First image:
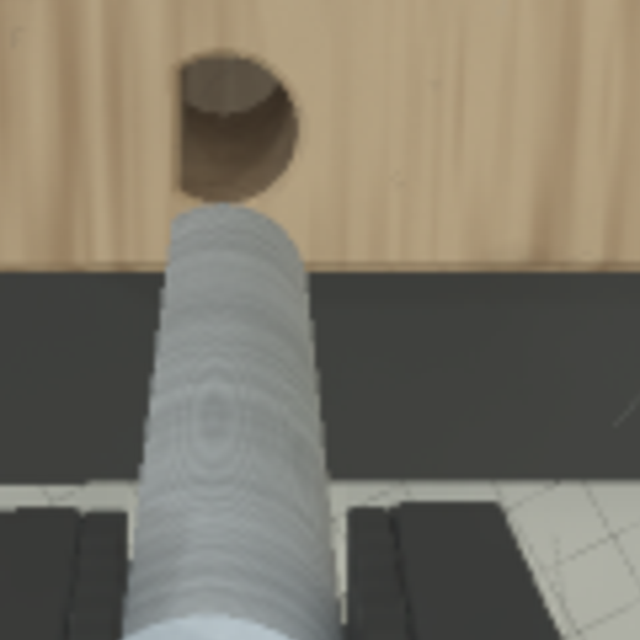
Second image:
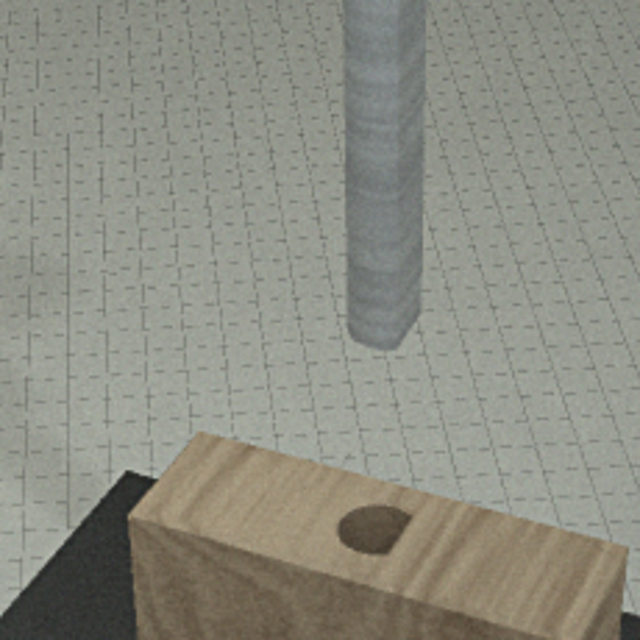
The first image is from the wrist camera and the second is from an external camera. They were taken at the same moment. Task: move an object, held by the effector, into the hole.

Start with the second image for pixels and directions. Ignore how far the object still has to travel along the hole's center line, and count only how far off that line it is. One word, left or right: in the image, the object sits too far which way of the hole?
right
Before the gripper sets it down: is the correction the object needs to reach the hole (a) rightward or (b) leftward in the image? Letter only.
b
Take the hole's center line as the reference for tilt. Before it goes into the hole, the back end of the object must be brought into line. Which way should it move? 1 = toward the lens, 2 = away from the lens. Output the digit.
2
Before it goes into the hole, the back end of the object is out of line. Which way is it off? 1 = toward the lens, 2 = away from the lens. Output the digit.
1
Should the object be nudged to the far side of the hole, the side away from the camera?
No
